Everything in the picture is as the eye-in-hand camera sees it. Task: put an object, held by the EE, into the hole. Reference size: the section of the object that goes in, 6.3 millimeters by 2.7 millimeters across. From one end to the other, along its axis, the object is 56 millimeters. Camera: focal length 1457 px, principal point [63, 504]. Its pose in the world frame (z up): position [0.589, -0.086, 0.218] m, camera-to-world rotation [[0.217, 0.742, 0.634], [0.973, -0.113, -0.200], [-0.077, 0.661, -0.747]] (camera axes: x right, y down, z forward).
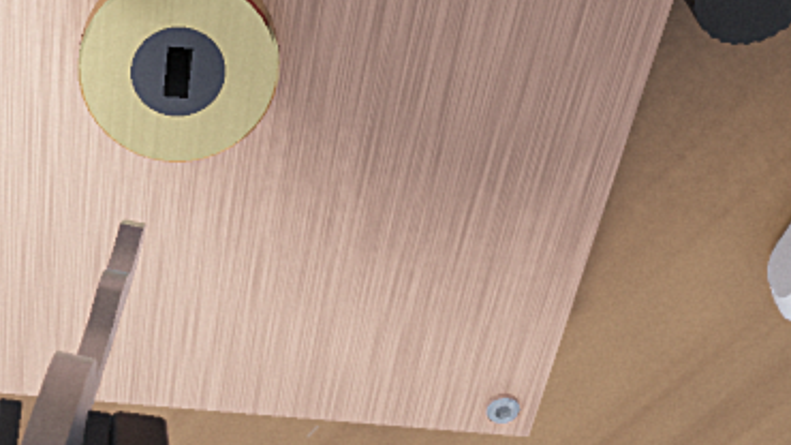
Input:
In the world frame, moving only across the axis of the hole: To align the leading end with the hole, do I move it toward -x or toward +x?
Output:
-x
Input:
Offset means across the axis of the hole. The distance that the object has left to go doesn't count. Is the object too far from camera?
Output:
Yes
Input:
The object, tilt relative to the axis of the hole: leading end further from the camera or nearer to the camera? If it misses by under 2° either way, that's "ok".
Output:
nearer
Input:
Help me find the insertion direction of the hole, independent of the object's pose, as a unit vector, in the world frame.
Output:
[0.00, 0.00, -1.00]
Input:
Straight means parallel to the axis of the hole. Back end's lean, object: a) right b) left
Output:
b
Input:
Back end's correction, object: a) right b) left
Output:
a
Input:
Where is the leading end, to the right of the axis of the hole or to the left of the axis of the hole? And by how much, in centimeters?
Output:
0.42 cm left
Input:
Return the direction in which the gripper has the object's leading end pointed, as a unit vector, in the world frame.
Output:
[-0.04, 0.16, -0.99]
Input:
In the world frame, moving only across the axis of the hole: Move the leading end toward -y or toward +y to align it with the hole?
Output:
+y
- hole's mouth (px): [177, 72]
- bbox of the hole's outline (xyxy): [163, 46, 193, 98]
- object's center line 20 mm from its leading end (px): [97, 337]
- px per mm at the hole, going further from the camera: 7.3
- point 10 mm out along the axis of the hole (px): [176, 107]
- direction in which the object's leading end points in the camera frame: [0.22, -0.70, 0.68]
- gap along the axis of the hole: 3.31 cm
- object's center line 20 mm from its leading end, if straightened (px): [126, 327]
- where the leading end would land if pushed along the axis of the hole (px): [144, 96]
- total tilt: 10°
